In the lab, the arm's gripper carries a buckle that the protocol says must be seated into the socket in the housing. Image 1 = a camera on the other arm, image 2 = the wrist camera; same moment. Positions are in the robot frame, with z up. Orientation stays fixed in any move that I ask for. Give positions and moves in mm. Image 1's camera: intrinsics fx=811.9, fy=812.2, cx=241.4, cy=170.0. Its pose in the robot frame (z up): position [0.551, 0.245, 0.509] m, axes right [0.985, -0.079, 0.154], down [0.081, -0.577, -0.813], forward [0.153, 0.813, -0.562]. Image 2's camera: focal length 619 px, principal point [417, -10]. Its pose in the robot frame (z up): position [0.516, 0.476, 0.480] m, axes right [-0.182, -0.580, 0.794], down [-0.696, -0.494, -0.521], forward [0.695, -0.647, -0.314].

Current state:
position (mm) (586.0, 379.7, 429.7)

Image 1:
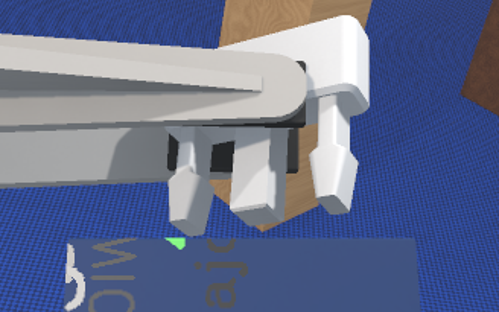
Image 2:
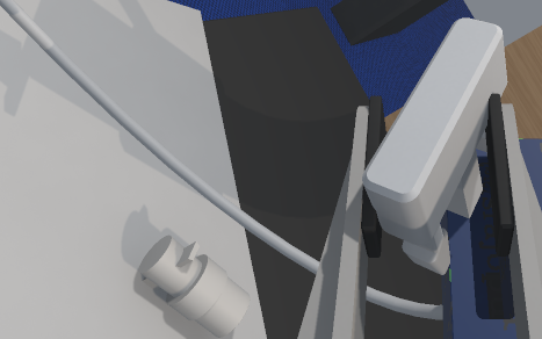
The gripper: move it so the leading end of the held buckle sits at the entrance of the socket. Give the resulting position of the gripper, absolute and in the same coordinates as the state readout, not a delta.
(582.9, 366.3, 427.9)
